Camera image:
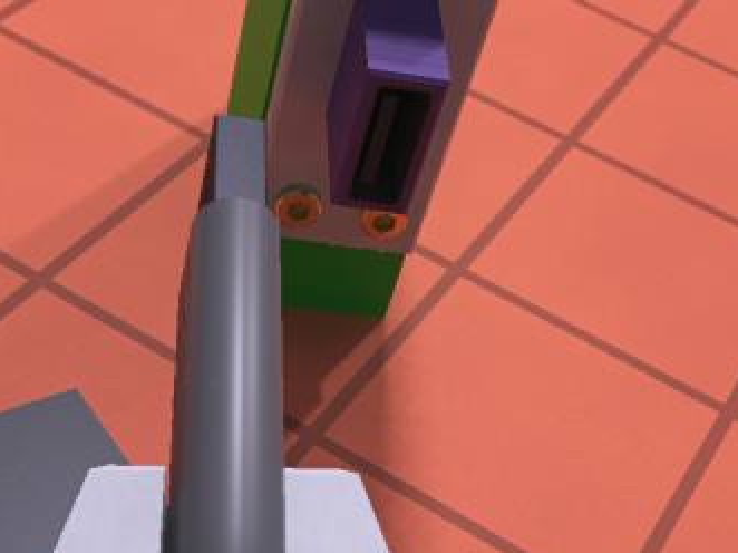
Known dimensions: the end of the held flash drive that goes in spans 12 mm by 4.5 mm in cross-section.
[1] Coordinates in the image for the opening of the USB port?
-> (388,147)

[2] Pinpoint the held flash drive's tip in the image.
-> (229,173)

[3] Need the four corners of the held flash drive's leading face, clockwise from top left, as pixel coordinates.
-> (214,111), (267,119), (243,231), (194,224)

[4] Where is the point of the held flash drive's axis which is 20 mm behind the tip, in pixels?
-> (226,329)

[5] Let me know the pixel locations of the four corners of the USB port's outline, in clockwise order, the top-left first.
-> (379,86), (432,94), (396,204), (347,197)

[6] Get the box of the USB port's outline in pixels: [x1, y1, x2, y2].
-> [347, 86, 432, 204]

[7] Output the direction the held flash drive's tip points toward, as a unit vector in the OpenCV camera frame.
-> [0.02, -0.78, 0.62]

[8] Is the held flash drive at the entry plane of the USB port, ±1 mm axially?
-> No

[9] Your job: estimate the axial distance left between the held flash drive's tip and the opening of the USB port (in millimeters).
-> 7.5

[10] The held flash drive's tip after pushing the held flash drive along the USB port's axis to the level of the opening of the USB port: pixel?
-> (230,123)

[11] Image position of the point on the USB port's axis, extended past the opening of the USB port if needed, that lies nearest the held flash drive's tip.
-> (393,198)

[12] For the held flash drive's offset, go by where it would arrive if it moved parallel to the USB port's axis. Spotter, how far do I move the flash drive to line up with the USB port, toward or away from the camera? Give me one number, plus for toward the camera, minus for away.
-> -3.7 mm

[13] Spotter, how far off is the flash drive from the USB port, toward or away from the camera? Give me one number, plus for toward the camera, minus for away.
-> +3.7 mm

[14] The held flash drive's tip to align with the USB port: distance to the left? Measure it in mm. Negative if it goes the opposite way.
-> -14.4

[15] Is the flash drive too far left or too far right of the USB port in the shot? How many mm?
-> Left, 14.4 mm

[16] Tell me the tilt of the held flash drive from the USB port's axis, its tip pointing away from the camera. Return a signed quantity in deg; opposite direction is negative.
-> 0.0

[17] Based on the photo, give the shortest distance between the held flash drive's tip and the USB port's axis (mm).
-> 14.9
